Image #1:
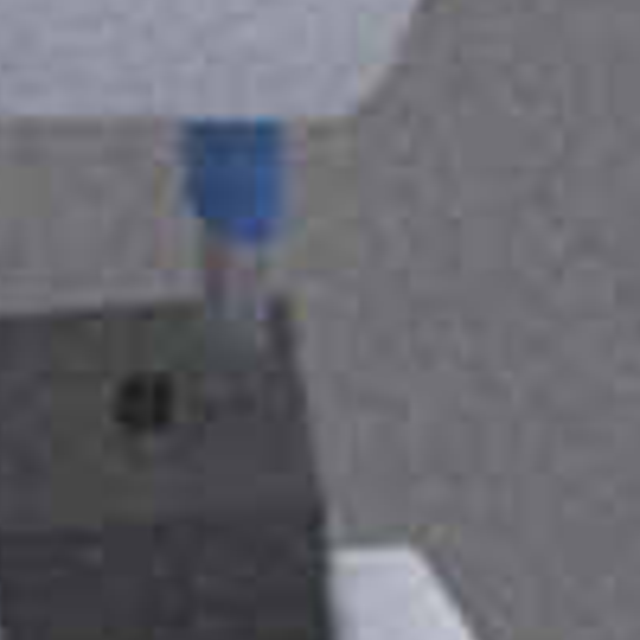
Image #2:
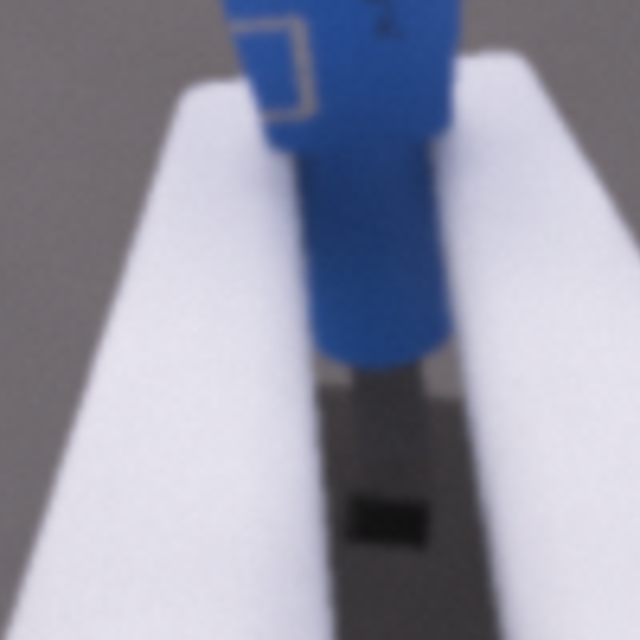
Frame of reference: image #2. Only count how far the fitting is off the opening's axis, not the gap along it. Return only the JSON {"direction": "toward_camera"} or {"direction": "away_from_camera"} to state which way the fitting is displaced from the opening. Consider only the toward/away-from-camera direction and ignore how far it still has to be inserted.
{"direction": "away_from_camera"}

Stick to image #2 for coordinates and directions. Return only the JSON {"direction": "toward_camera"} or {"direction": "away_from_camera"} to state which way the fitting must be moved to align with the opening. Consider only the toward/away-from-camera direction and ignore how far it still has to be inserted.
{"direction": "toward_camera"}

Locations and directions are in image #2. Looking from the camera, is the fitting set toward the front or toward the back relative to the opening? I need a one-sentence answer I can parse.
It is set toward the back.

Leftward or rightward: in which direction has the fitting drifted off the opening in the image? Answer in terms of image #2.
Rightward

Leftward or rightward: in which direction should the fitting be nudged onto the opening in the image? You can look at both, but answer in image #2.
Leftward

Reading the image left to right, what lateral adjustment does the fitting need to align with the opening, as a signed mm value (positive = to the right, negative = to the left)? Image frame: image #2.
-1.0 mm

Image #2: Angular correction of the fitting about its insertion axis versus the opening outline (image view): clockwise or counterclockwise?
clockwise

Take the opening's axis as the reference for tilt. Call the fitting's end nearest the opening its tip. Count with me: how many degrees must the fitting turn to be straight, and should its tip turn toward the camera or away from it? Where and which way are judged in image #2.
3 degrees, away from the camera.

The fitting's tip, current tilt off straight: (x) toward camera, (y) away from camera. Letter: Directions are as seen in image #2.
x

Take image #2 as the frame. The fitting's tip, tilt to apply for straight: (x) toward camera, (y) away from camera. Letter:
y
